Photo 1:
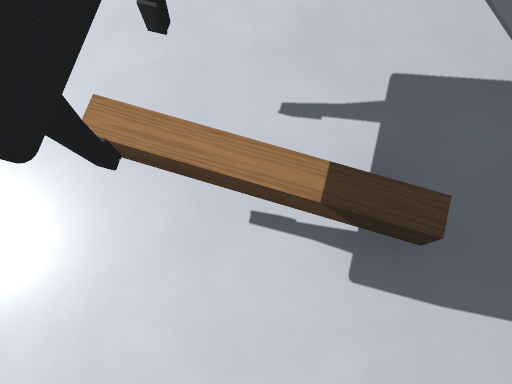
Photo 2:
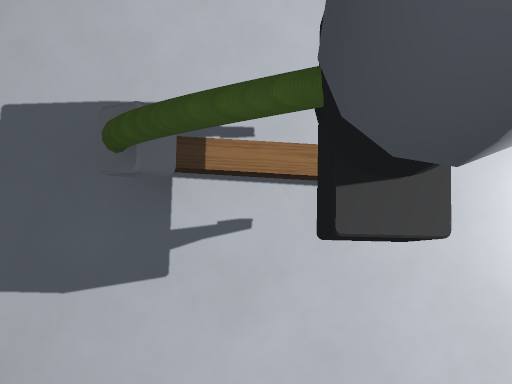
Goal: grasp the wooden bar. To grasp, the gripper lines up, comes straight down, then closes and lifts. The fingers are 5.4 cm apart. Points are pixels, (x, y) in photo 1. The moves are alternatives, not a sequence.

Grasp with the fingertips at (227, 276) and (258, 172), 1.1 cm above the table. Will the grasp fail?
Yes.

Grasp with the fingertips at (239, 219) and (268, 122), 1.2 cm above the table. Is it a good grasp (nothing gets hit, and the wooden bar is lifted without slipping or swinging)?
Yes

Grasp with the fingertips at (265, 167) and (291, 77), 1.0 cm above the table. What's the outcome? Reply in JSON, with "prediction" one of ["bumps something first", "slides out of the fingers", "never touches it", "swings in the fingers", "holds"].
{"prediction": "bumps something first"}

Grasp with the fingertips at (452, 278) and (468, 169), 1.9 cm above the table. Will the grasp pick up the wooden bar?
No.
